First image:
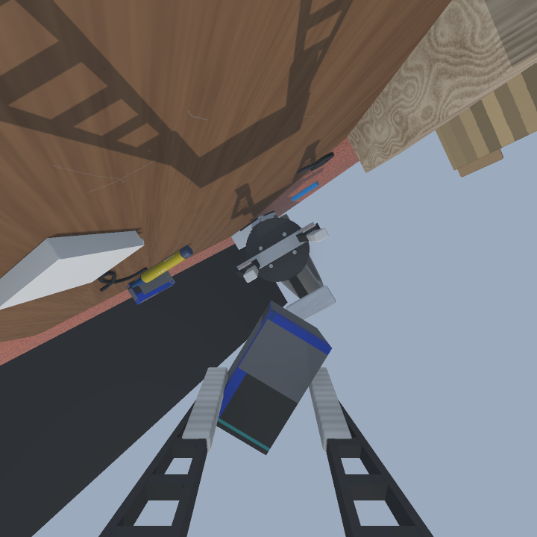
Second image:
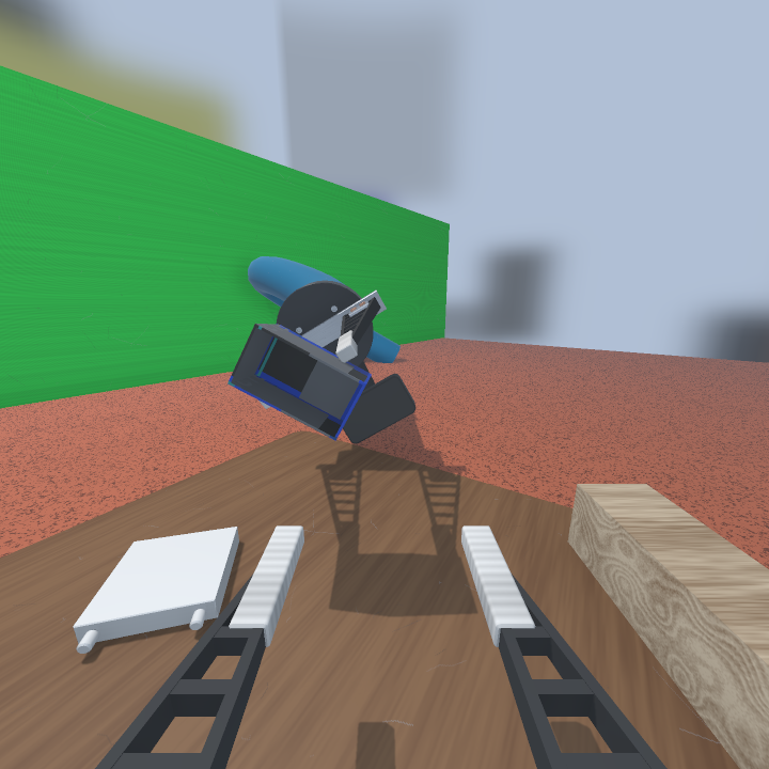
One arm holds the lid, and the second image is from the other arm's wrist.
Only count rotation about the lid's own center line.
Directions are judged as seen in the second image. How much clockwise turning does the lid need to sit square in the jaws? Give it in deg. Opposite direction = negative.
31
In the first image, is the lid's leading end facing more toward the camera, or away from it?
away
